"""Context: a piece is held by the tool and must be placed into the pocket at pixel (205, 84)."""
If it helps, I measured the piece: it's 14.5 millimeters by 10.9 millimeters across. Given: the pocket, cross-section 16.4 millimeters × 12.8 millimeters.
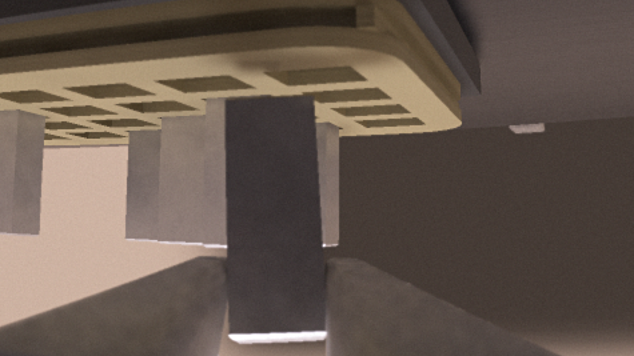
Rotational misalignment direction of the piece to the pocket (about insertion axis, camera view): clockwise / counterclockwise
clockwise
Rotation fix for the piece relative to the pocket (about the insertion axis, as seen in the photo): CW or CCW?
CCW
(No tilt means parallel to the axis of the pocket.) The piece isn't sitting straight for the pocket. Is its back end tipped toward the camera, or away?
Toward
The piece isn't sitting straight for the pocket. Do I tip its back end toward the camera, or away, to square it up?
Away
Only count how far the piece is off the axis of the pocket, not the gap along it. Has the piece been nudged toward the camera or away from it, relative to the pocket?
Toward it
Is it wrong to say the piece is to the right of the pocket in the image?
No
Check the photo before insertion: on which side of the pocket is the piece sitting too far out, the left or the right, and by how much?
The right, 12 mm
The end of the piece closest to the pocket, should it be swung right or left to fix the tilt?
It should be swung right.
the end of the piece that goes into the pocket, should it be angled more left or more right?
right
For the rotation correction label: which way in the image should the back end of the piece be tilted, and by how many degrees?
Left, 2°
